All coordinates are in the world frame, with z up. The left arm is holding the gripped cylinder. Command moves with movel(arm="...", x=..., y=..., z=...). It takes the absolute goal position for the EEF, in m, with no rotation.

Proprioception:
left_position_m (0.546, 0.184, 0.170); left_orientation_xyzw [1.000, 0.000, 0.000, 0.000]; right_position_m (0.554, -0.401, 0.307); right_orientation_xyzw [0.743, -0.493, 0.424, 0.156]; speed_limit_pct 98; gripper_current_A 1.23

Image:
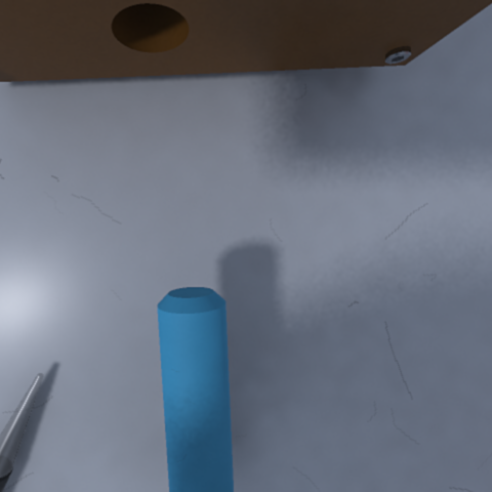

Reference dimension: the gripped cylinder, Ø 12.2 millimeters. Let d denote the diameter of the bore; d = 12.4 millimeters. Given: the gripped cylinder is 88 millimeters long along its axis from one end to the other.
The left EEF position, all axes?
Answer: (0.546, 0.184, 0.170)
